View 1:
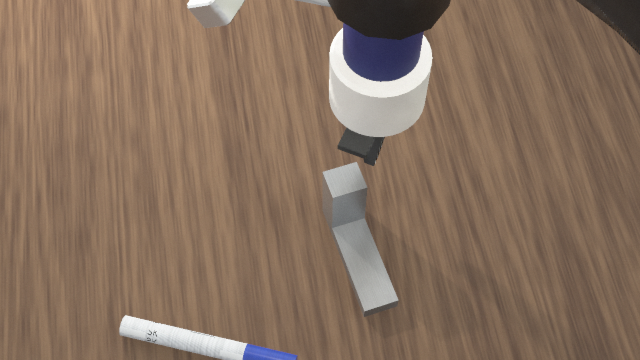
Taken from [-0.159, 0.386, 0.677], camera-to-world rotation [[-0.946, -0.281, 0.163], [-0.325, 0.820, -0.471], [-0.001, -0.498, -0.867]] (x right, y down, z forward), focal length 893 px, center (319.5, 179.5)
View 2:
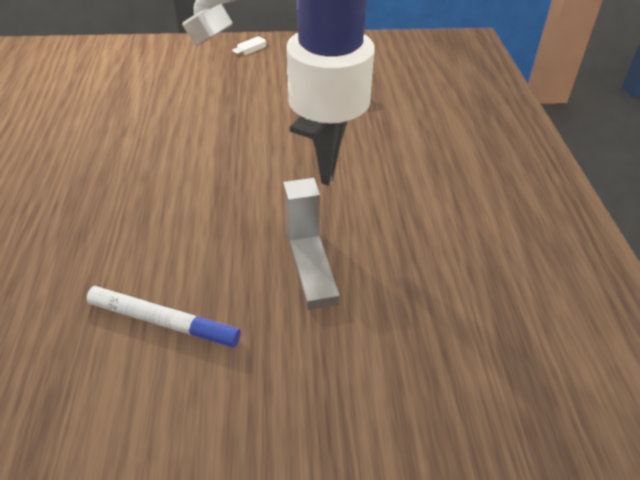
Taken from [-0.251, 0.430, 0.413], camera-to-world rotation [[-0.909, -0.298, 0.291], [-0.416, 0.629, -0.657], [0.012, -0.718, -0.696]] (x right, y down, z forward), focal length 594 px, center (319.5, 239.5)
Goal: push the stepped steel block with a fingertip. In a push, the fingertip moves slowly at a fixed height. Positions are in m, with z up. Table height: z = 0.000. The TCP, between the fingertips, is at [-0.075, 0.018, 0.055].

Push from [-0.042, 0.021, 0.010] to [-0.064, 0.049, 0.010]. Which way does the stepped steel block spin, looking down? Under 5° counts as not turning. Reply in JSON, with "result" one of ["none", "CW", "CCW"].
{"result": "none"}
